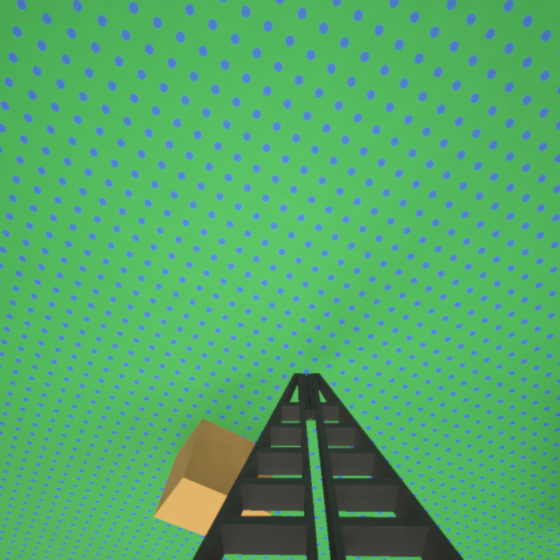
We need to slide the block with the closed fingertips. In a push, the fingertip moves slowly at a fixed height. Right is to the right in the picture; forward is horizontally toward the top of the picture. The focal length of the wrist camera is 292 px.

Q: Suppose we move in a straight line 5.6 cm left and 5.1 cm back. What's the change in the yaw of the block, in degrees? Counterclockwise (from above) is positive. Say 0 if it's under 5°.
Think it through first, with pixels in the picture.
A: The push goes from [306, 377] to [203, 450].
In the picture, it goes mostly left.
The center of mass is at [219, 480]. Projected to the push's height, it's at [222, 463].
The push's line passes above the center of mass.
Pushing left, above the center of mass, turns it counterclockwise.
Answer: 34

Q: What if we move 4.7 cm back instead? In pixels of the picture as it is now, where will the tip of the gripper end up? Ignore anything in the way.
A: [303, 446]
